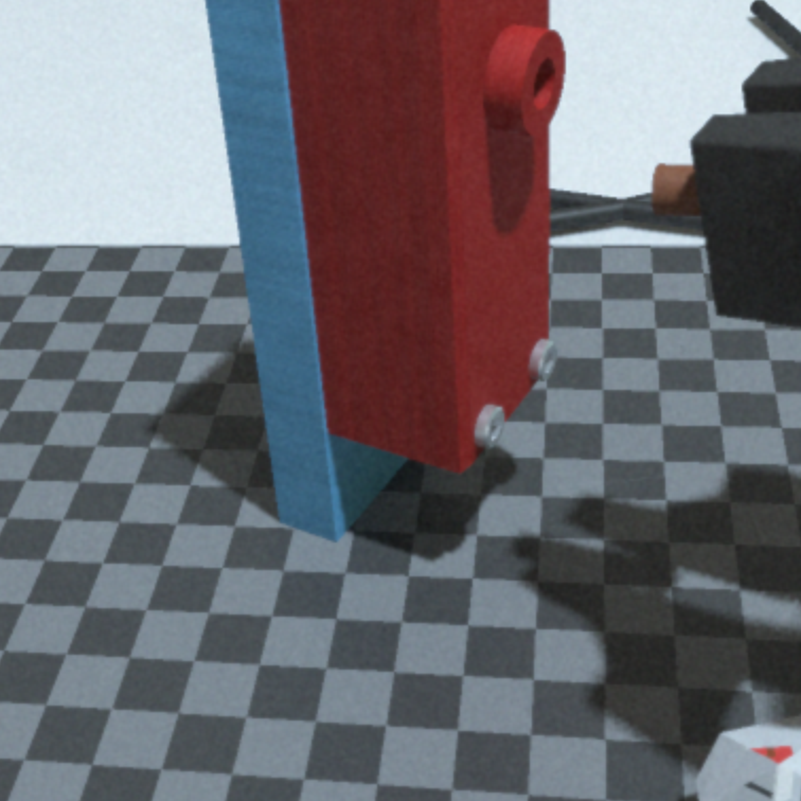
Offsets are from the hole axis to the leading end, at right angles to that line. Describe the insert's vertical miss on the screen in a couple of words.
Too far down

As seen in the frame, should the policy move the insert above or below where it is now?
Above

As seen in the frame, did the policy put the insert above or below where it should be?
Below

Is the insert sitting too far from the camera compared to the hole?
No

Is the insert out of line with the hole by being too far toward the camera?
Yes

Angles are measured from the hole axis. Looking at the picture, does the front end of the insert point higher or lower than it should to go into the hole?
lower
